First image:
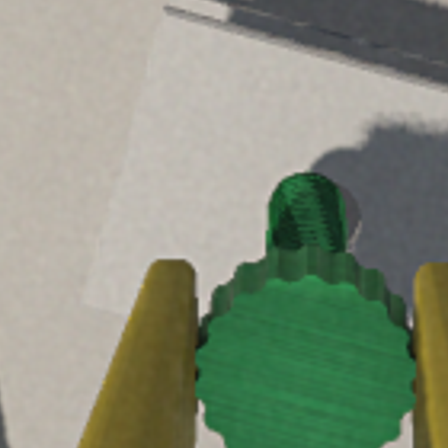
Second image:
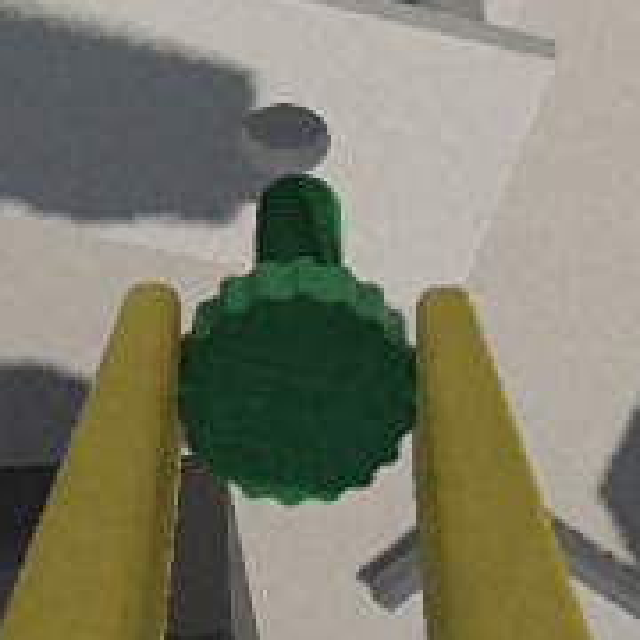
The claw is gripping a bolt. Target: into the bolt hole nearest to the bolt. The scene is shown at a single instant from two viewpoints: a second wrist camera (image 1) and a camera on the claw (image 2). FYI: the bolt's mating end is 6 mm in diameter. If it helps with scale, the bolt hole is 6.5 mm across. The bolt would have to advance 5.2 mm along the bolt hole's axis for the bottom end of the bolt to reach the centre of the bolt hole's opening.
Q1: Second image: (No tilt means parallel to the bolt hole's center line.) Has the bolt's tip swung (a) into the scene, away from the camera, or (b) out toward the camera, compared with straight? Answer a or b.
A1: a

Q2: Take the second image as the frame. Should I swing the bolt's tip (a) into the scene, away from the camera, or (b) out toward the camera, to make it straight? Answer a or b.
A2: b

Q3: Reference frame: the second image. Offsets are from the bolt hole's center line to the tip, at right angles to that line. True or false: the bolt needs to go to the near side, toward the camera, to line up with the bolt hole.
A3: True

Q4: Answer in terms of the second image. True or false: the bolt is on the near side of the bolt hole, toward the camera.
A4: False

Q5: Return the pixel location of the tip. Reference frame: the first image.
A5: (306, 206)

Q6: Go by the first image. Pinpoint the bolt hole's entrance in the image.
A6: (320, 220)

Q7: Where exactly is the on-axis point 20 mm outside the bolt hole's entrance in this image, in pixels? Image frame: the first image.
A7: (325, 279)

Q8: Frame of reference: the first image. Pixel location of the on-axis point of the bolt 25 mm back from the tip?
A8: (305, 371)

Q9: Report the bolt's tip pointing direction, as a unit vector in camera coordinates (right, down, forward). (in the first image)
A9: [0.02, -0.21, 0.98]

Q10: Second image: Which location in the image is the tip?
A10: (298, 210)

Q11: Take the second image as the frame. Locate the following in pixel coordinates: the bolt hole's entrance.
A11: (284, 140)

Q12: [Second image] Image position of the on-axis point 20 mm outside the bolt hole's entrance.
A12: (276, 331)

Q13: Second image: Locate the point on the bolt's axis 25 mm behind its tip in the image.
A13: (296, 392)

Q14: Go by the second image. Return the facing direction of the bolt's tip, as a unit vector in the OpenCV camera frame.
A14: [-0.01, -0.34, 0.94]

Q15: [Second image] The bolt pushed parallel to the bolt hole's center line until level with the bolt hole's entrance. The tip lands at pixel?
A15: (300, 164)

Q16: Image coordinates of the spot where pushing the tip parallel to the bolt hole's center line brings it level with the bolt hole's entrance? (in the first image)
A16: (305, 193)
